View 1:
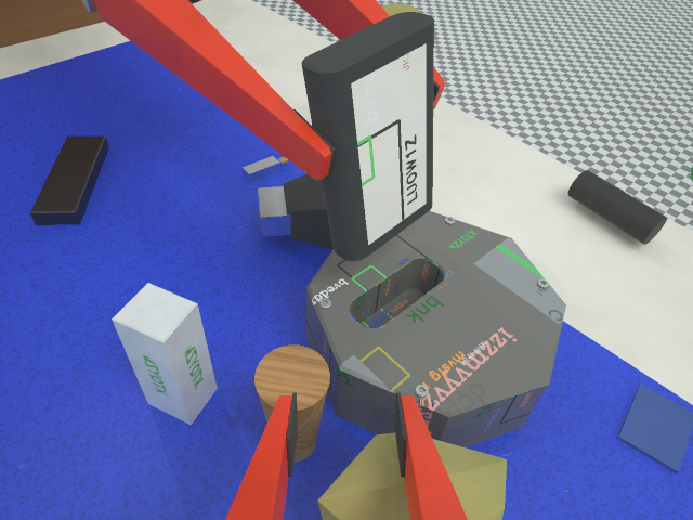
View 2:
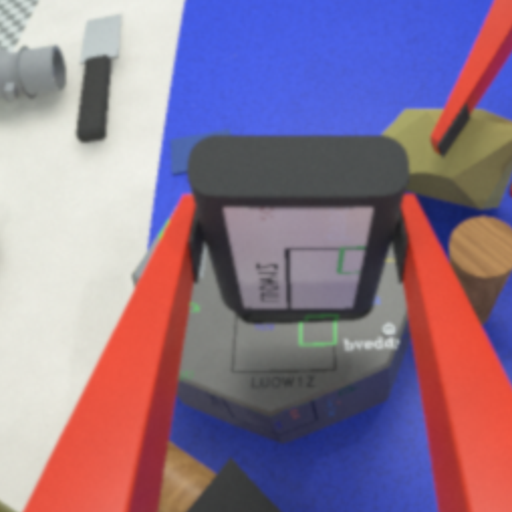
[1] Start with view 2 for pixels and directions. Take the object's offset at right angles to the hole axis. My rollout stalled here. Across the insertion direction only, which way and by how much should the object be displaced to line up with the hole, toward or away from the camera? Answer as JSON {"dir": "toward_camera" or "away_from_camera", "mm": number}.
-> {"dir": "away_from_camera", "mm": 12}
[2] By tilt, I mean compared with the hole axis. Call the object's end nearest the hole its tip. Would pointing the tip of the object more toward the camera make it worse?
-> No
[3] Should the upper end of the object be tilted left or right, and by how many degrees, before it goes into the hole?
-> Left, 4 degrees
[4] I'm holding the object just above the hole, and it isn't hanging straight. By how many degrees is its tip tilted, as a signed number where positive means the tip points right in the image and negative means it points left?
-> -4°
